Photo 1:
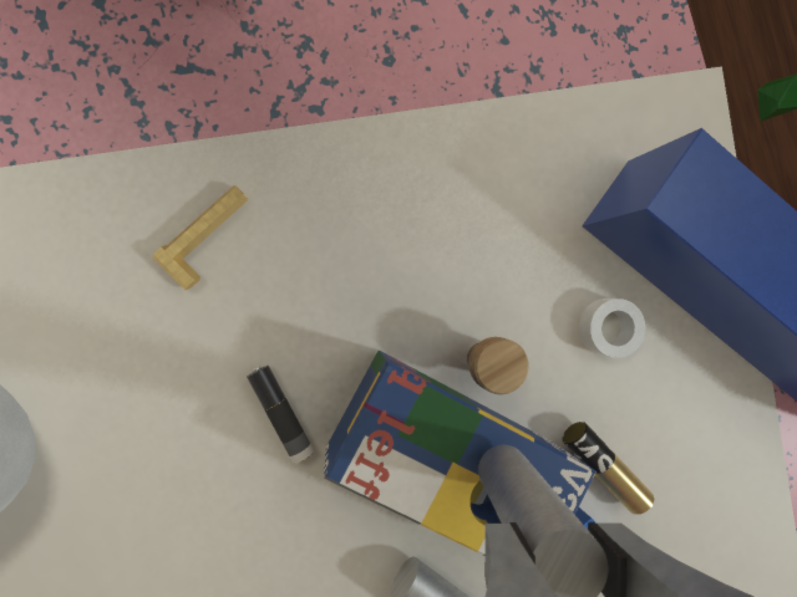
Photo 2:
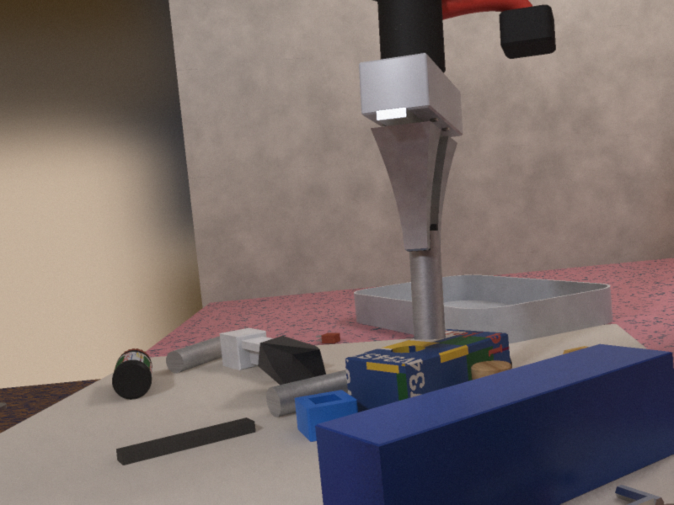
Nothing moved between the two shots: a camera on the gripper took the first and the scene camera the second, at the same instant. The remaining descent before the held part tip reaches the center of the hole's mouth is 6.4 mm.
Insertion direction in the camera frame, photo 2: [0.10, 0.99, 0.06]
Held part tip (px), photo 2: (429, 338)
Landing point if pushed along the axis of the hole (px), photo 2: (430, 348)
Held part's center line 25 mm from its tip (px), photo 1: (521, 497)
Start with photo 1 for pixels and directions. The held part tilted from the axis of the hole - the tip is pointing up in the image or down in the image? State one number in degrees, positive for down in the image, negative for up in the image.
1
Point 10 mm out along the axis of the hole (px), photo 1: (505, 512)
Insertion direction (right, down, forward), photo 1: [-0.13, -0.01, 0.99]
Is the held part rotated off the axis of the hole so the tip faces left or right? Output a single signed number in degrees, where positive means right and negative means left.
7
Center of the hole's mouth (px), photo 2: (407, 349)
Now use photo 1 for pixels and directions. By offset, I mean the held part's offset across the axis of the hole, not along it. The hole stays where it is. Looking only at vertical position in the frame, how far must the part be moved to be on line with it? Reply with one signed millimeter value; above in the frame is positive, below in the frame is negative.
-14.7 mm
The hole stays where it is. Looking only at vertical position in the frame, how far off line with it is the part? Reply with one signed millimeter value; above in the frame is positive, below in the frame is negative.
+14.7 mm
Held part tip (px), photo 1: (503, 469)
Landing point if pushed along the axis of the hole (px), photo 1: (497, 463)
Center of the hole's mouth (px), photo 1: (496, 500)
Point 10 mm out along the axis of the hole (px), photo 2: (406, 333)
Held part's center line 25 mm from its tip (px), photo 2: (427, 298)
